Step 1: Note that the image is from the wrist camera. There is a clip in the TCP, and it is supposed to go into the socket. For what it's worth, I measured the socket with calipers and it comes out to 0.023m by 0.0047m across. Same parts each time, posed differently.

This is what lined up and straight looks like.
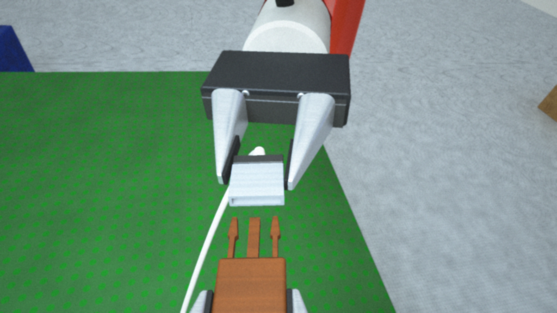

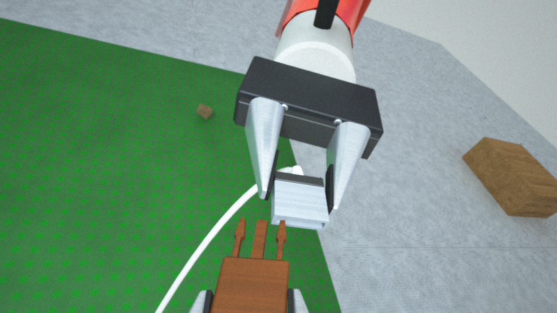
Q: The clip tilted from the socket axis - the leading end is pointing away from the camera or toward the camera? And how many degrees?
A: away, 2°

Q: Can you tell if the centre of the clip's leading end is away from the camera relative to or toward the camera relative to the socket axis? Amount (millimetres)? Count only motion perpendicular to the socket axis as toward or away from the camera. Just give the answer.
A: toward, 4 mm

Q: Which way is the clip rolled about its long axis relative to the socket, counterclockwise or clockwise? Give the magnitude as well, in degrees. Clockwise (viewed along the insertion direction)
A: counterclockwise, 15°
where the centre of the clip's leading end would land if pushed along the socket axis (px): (262, 218)

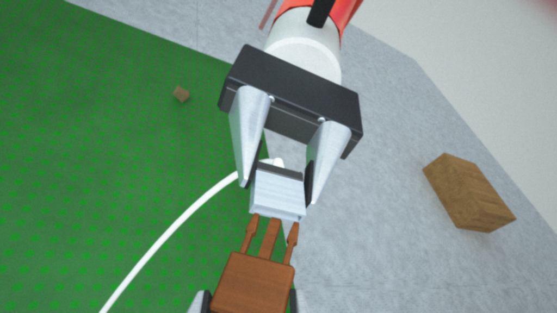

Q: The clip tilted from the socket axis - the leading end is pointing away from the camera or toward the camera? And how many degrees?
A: toward, 2°

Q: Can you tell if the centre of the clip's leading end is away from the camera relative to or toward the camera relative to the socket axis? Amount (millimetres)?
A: toward, 5 mm

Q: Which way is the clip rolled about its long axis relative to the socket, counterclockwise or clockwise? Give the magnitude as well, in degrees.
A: counterclockwise, 24°
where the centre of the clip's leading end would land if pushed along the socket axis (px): (276, 207)

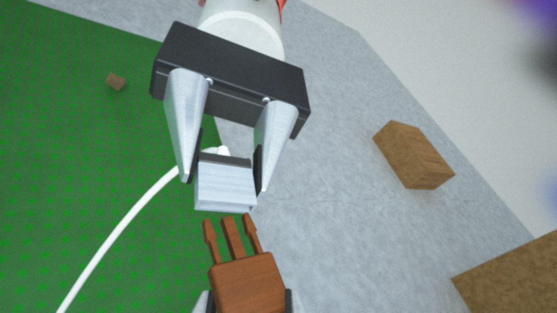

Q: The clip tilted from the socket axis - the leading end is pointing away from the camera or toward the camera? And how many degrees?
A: toward, 4°

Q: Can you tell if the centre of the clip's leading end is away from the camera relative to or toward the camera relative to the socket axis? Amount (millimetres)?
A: away, 2 mm

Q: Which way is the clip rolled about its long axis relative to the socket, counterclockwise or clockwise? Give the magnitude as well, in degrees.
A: 0°
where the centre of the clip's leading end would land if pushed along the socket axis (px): (225, 209)

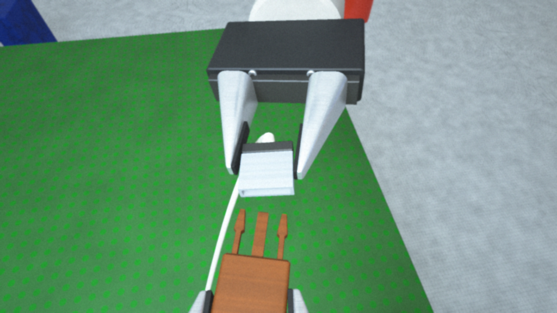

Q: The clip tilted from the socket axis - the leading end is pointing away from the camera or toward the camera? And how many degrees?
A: 0°

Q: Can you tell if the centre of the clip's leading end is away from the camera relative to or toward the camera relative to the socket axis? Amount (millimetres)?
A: toward, 5 mm

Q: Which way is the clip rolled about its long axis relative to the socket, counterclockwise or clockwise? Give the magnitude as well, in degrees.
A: clockwise, 10°
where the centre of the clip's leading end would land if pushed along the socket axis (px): (264, 186)

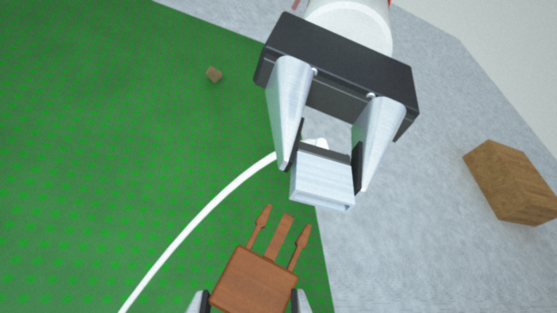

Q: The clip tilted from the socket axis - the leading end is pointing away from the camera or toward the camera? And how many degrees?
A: toward, 14°

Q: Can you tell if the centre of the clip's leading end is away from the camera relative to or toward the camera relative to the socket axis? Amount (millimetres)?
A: away, 5 mm

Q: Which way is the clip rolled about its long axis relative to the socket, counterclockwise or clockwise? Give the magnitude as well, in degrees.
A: counterclockwise, 7°
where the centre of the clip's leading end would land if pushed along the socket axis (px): (289, 207)

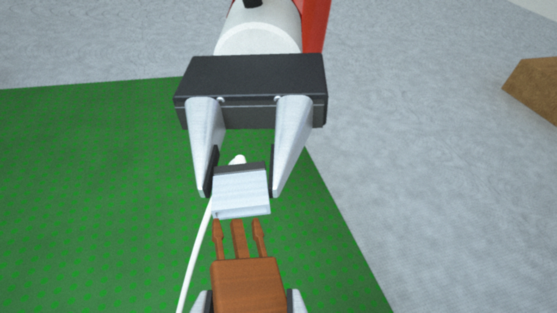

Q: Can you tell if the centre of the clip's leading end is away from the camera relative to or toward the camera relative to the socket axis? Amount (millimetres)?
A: 0 mm

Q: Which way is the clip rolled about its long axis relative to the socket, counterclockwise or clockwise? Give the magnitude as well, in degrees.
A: clockwise, 24°
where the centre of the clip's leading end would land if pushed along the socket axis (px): (235, 213)

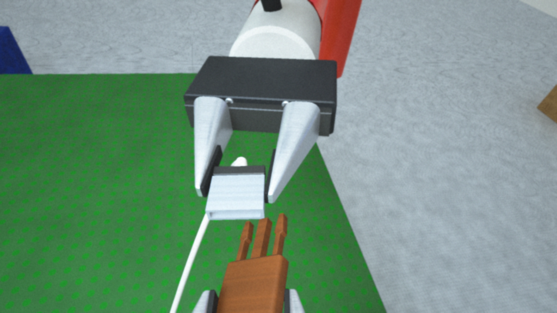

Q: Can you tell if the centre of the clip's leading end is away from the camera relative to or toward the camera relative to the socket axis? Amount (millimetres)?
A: toward, 2 mm

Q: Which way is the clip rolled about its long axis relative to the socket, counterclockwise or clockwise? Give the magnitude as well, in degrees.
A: counterclockwise, 29°
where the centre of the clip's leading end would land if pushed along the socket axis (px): (266, 213)
